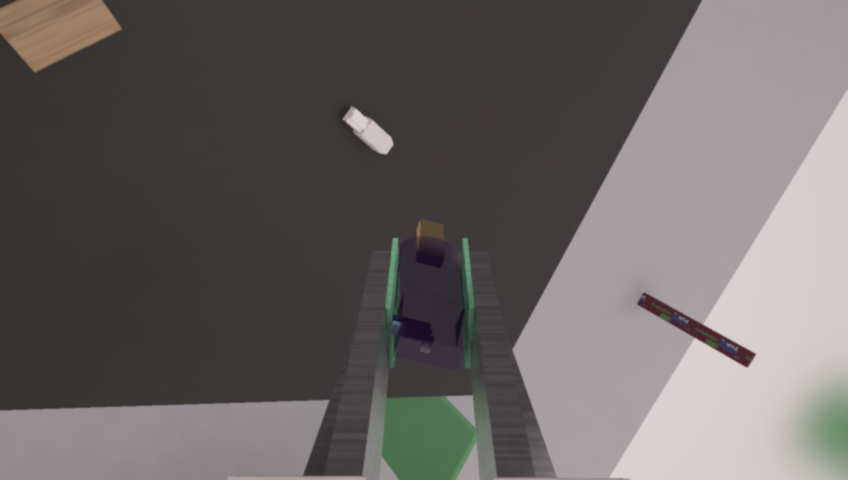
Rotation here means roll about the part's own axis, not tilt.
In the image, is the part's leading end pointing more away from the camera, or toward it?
Away
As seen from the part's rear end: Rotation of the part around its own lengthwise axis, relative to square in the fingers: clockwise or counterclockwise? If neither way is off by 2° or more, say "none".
Clockwise
